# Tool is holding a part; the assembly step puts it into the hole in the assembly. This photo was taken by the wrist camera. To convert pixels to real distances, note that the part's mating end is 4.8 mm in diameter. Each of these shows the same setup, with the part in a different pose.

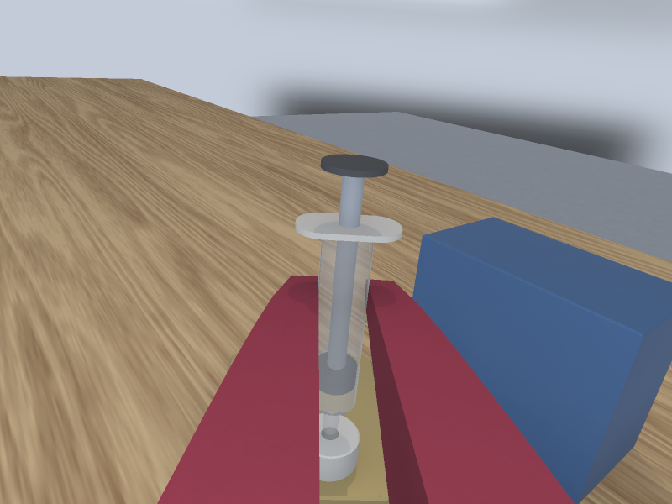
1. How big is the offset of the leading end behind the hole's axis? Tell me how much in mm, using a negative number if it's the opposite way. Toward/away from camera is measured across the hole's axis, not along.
0.0
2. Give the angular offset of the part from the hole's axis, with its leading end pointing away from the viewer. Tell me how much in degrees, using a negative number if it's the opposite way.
0
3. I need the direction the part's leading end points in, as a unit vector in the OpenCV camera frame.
[-0.07, 0.91, 0.41]

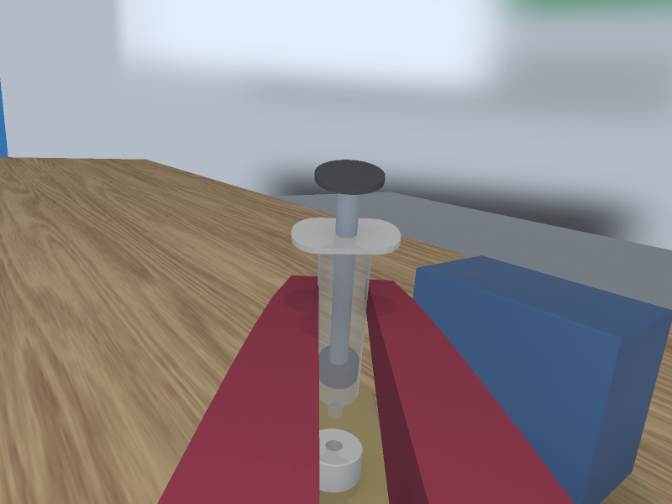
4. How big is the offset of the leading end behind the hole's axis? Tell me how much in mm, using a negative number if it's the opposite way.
+2.8
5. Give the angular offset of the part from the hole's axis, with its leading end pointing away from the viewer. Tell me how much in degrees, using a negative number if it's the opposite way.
+18
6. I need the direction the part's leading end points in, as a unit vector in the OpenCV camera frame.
[-0.04, 0.84, 0.54]

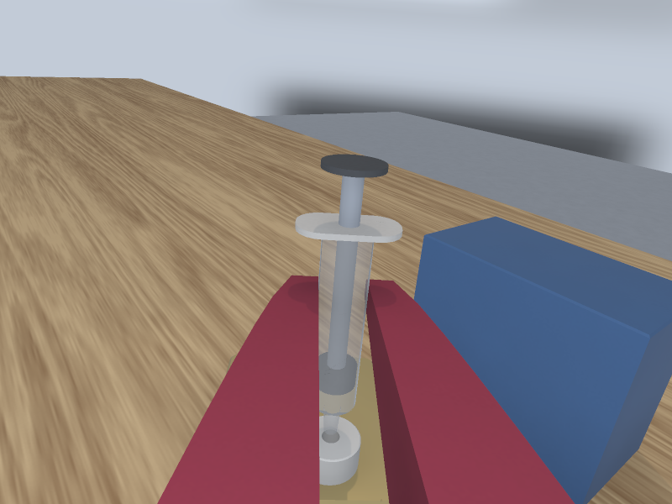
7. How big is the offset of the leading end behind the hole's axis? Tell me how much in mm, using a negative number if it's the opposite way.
+2.1
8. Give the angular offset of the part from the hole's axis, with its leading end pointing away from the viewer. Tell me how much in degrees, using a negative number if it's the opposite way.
0
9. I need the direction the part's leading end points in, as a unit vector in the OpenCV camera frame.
[-0.07, 0.91, 0.41]

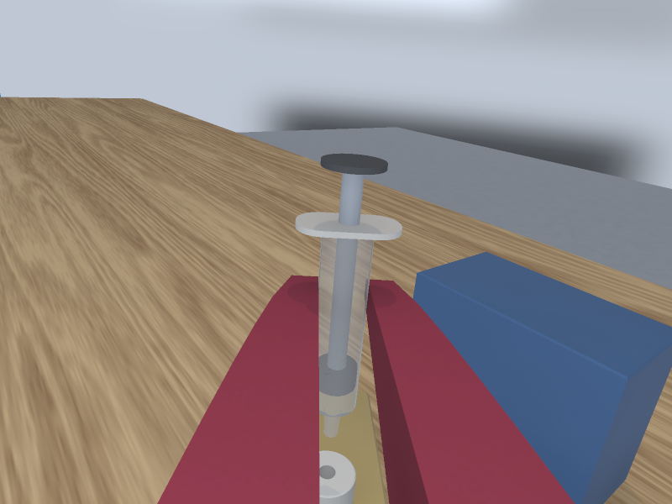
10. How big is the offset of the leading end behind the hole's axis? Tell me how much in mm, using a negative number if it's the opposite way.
0.0
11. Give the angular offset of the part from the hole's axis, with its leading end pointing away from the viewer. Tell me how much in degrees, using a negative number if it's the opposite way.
0
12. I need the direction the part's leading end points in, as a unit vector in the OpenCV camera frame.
[-0.07, 0.92, 0.38]

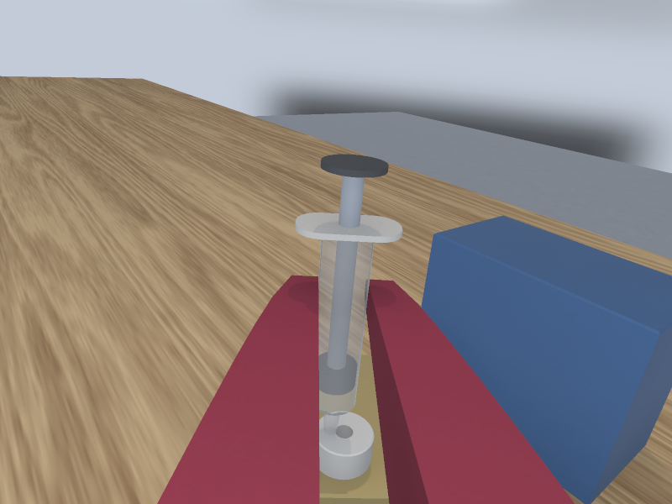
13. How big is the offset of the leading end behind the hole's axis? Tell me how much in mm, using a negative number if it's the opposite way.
-0.4
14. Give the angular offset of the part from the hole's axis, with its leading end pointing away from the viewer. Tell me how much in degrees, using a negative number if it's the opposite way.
0
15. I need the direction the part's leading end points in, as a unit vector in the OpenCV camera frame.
[-0.07, 0.91, 0.41]
